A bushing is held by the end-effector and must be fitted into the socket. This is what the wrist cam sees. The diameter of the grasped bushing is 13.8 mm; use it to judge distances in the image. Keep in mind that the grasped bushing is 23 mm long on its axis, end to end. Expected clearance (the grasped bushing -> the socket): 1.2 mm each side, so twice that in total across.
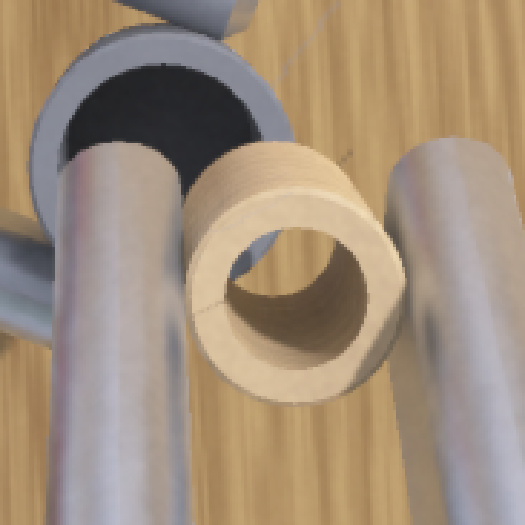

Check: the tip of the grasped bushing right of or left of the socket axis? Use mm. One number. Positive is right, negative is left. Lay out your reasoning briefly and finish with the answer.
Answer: Leading end at (273, 235), socket at (162, 168)
Gap along the axis ≈ 10.4 mm
Pushed straight in, it lands at (264, 217)
Its miss has a component of 102.2 px right
Scale that way ≈ 12.88 px/mm
Offset = 102.2 / 12.88 = 7.9 mm
Answer: 7.9
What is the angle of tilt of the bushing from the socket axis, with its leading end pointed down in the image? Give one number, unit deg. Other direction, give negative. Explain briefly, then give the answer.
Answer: Leading end at (273, 235)
20 mm back along its center line: (293, 290)
If it were straight, that would be at (293, 277)
The difference has a component of 12.6 px down in the image
At about 15.85 px/mm, that's 12.6 / 15.85 = 0.8 mm
Its rear end leans asin(0.8 / 20) = 2° that way, so its leading end points up in the image
Answer: -2
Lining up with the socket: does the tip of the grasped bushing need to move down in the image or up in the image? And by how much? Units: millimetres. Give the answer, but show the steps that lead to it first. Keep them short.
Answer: Leading end at (273, 235), socket at (162, 168)
Gap along the axis ≈ 10.4 mm
Pushed straight in, it lands at (264, 217)
Its miss has a component of 49.6 px down in the image
Scale that way ≈ 12.88 px/mm
Offset = 49.6 / 12.88 = 3.9 mm
Answer: Up, 3.9 mm
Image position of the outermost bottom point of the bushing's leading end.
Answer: (273, 329)
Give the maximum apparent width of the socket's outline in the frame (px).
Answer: 209 px
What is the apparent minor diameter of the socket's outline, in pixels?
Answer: 207 px
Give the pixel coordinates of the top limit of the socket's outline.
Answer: (162, 63)
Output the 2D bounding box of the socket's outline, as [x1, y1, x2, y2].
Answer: [58, 63, 266, 272]
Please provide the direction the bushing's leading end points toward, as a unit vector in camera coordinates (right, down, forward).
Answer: [-0.01, -0.04, 1.00]
